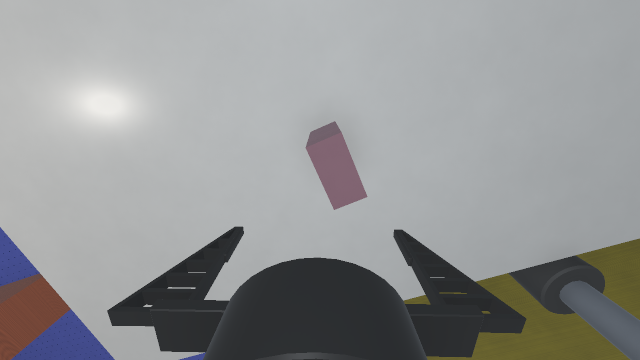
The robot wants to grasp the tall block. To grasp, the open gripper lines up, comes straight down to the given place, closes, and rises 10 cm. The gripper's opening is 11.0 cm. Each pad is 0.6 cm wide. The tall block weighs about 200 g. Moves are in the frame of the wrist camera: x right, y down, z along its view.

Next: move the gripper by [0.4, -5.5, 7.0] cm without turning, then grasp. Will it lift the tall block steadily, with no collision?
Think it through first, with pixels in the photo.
Open fingertips: [269, 162] and [377, 164]
Their height above the table: 6.7 cm
Way in: clear.
The fingers overlap it by 3.5 cm from their tips.
Width at the pads: 4.2 cm
Once gripped, the pads press on it about 15° from head-on.
Weight: about 200 g
Center of mass: [334, 159], 0.1 cm horizontally from the middle of where it's gripped
The pads can hold that.
Answer: Yes.

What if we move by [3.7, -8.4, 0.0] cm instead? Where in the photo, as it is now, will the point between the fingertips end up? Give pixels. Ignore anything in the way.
[368, 116]

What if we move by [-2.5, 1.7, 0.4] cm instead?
[285, 253]

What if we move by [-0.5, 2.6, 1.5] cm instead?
[312, 260]

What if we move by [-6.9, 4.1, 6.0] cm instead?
[249, 260]
